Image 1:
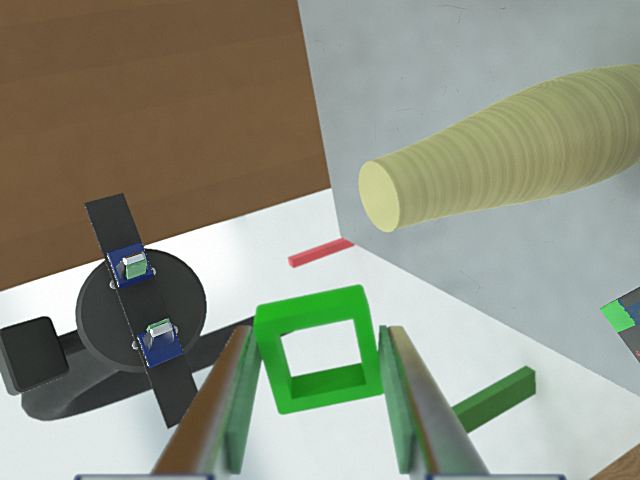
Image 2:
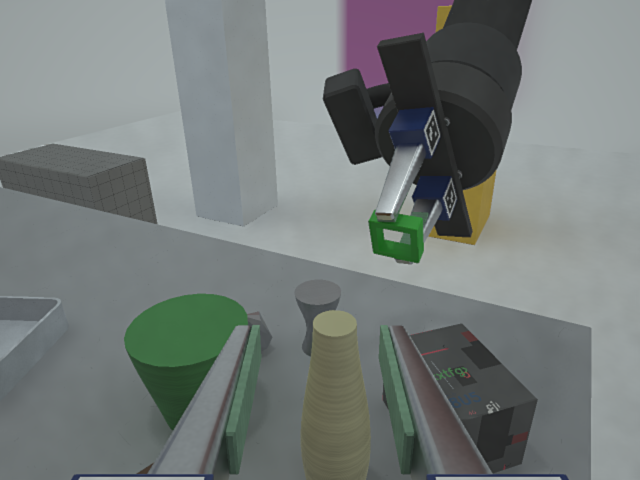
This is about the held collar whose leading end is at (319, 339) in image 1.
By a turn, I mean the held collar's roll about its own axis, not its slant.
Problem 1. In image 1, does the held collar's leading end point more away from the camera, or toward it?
away
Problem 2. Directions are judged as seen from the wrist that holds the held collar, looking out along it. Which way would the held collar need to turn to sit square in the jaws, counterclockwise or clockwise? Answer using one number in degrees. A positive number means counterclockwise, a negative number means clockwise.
-11
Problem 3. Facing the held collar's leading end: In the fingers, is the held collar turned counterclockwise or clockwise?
clockwise
